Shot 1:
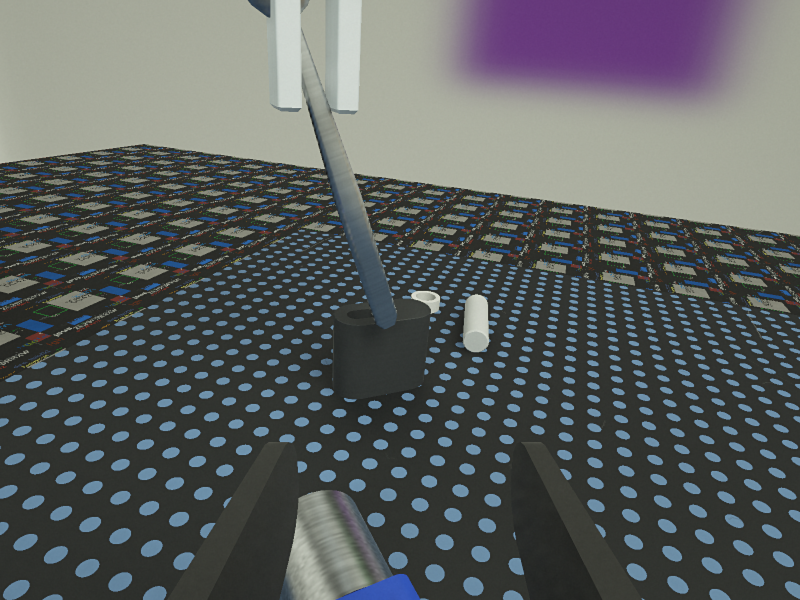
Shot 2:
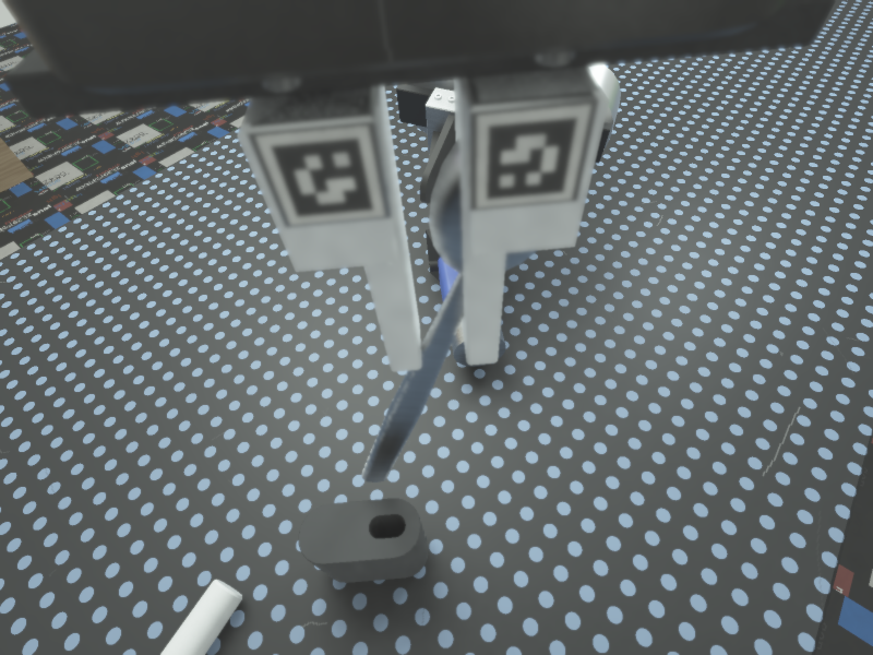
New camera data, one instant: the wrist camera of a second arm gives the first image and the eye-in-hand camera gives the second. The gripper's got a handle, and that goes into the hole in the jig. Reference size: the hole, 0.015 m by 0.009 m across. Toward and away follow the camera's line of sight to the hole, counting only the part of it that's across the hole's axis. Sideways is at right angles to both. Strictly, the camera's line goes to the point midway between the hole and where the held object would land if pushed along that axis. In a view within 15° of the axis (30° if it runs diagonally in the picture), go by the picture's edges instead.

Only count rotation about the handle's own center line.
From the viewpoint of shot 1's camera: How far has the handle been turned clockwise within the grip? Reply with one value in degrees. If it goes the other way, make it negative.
-0.1
